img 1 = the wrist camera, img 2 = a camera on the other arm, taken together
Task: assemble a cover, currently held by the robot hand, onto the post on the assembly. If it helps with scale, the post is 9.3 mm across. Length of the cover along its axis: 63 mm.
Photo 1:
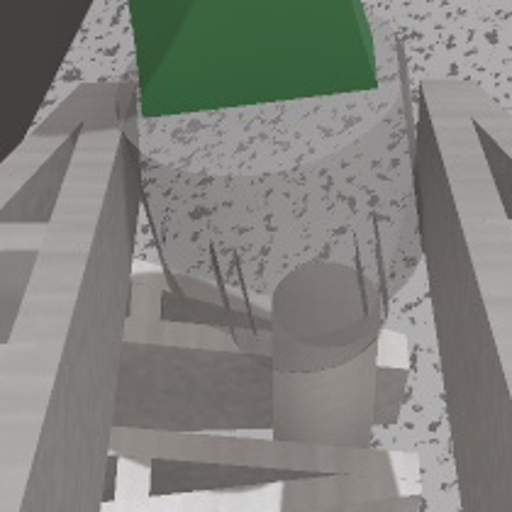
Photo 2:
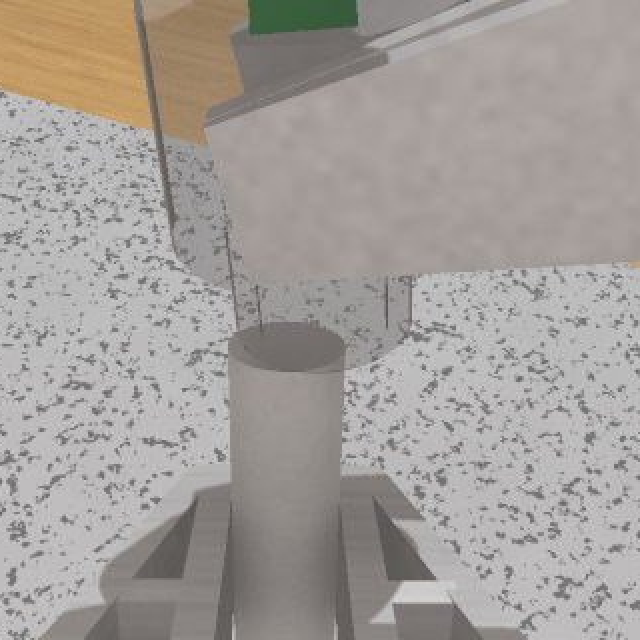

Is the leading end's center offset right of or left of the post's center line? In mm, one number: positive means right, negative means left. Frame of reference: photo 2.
2.9
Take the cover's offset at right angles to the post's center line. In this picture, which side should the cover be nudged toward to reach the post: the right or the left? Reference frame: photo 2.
It should be nudged toward the left.
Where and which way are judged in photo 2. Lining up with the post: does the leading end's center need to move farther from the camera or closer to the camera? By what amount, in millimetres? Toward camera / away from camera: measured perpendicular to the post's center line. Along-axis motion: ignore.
Farther, 1.5 mm
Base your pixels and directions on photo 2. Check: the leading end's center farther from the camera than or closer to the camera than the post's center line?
Closer
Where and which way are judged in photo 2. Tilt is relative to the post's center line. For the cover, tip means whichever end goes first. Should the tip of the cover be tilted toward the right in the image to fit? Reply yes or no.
no
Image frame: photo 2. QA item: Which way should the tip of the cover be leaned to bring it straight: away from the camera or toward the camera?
The tip should be leaned 9° toward the camera.
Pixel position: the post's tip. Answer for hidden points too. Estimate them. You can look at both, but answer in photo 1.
[326, 303]
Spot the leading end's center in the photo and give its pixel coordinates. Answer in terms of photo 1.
[308, 312]
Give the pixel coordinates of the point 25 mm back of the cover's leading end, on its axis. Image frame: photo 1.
[258, 72]
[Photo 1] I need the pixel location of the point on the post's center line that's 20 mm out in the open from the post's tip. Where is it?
[331, 136]
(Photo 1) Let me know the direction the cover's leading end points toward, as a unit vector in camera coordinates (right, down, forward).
[0.15, 0.76, 0.63]
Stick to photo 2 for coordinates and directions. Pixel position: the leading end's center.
[324, 324]
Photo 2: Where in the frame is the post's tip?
[286, 345]
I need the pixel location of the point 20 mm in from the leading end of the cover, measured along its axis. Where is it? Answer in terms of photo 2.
[306, 59]
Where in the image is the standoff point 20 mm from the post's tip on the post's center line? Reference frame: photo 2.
[288, 79]
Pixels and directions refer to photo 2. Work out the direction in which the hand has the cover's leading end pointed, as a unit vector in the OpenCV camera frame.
[0.08, 0.74, 0.66]
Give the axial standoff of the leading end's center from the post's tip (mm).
2.5 mm
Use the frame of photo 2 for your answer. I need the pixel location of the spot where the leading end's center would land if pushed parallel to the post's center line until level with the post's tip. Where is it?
[323, 354]
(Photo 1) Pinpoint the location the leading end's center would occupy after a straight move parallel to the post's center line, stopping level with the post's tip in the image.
[308, 330]
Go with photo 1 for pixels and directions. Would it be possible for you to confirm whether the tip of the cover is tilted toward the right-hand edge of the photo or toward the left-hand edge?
It is tilted toward the right-hand edge.
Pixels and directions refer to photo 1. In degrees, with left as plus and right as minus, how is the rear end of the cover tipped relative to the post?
+9°
